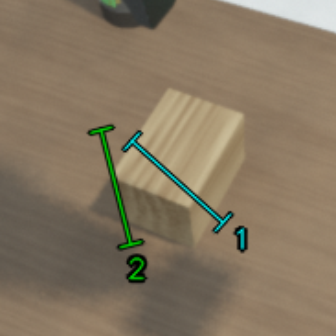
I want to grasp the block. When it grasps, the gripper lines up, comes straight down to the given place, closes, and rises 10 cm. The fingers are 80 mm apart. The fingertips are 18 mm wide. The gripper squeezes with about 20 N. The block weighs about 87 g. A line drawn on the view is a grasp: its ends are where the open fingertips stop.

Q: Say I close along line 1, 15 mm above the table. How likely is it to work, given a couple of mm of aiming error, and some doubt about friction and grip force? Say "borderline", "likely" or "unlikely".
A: likely
